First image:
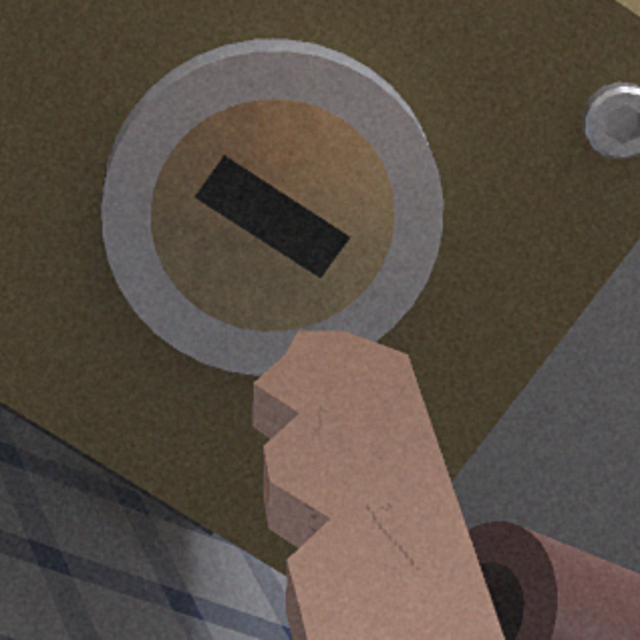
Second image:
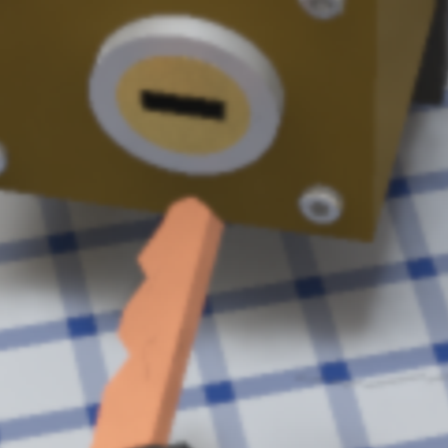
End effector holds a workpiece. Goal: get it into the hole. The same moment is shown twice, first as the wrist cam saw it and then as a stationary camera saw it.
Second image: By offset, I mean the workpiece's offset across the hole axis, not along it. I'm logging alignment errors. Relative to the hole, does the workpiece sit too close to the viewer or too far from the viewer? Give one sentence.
It sits too far from the viewer.
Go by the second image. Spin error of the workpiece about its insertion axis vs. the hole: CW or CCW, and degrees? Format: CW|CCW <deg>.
CCW 33.4
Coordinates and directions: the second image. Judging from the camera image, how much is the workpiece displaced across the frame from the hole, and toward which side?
4 mm toward the right
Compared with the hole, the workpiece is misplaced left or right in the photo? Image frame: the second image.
Right
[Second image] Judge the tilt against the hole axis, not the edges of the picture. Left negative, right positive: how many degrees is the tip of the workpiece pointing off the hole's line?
-2.0°
